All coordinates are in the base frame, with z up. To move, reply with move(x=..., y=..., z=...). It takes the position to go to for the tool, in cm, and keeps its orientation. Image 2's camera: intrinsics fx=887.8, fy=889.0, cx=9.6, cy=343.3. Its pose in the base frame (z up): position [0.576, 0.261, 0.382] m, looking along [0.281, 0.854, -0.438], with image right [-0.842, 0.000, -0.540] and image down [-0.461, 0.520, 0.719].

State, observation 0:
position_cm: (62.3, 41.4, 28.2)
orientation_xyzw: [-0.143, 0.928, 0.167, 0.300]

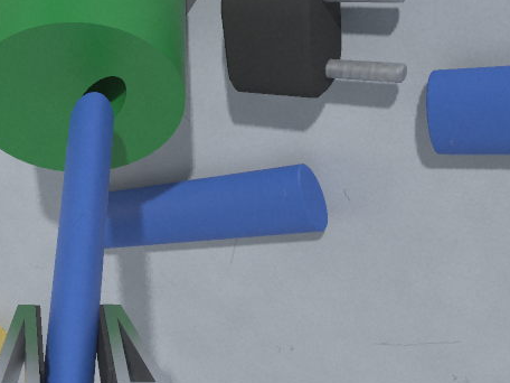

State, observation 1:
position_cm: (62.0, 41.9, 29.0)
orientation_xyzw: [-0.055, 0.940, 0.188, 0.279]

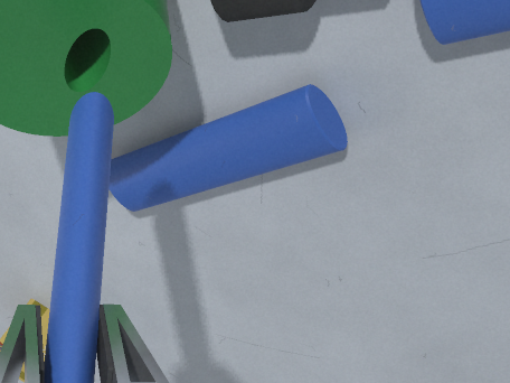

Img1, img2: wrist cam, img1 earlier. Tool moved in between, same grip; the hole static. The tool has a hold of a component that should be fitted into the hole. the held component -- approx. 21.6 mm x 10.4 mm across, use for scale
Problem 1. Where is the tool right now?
(62.0, 41.9, 29.0)
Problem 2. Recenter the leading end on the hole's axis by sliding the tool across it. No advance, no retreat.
move(x=62.0, y=42.0, z=29.0)
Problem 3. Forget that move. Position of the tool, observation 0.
(62.3, 41.4, 28.2)
